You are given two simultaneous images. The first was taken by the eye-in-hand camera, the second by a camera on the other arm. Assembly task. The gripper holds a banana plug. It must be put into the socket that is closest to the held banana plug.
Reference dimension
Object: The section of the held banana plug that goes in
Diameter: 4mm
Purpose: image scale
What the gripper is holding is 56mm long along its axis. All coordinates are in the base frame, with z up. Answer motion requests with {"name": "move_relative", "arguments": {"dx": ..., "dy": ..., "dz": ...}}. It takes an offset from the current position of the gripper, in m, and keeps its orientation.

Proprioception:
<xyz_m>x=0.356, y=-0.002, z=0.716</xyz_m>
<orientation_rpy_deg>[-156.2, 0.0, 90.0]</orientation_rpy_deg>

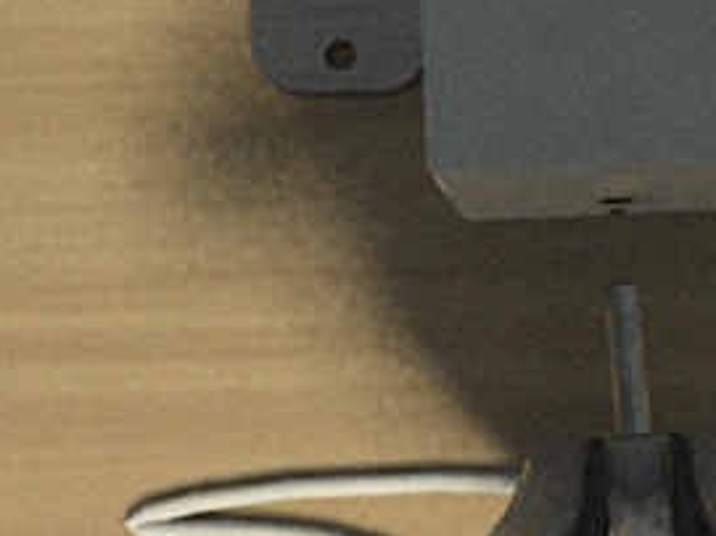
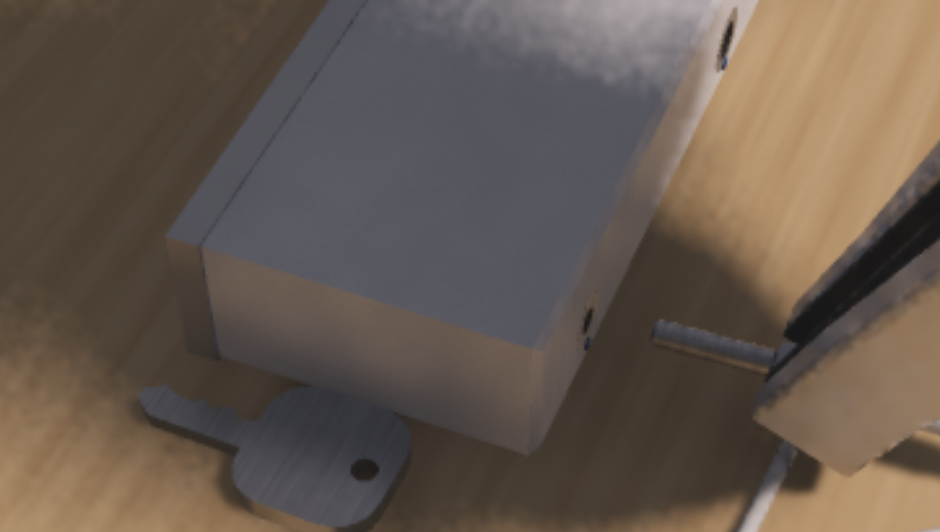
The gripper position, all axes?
x=0.356, y=-0.002, z=0.716
